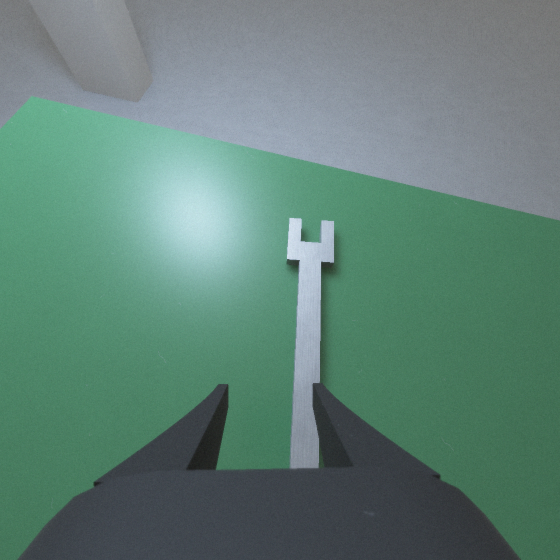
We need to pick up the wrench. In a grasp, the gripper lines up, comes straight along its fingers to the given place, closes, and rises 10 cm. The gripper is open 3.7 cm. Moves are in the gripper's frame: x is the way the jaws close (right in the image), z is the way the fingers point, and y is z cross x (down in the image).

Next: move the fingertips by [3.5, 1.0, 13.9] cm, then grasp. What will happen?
It's held firmly, and lifts cleanly.
